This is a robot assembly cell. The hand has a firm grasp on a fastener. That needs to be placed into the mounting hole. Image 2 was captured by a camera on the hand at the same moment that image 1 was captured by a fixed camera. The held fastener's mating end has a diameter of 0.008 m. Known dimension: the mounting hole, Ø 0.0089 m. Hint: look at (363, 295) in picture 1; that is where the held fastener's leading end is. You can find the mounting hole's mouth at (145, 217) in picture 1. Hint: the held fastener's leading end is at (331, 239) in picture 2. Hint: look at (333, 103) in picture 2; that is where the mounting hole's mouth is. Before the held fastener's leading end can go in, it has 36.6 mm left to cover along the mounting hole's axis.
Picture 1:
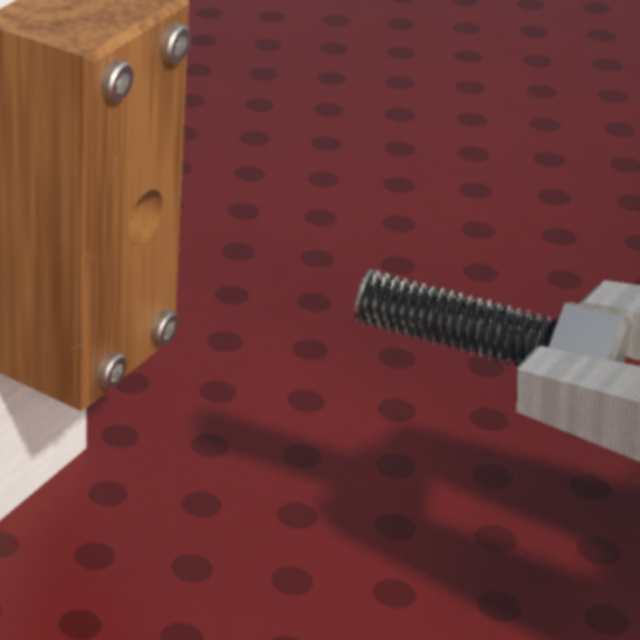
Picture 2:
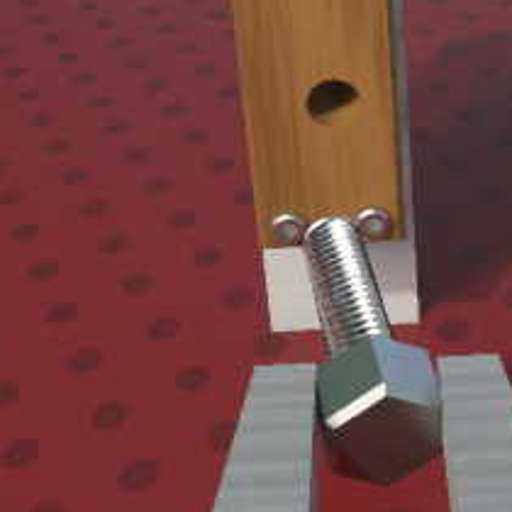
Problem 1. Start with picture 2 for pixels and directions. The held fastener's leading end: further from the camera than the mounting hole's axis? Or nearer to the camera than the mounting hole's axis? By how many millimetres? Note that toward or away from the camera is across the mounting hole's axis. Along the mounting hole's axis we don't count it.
Nearer, 1.0 mm
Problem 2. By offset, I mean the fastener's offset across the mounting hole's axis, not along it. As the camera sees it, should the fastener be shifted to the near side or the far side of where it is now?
the far side
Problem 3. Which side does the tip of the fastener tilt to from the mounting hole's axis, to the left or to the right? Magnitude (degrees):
Left, 10°
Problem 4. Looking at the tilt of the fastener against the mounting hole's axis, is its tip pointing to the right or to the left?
Left
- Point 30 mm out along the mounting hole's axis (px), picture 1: (321, 285)
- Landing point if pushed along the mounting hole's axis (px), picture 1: (145, 212)
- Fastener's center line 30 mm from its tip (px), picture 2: (378, 410)
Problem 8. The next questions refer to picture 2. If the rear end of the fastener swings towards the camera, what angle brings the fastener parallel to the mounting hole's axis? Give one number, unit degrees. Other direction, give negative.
0
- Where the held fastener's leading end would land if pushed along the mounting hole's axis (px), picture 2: (332, 98)
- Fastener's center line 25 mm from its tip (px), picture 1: (545, 345)
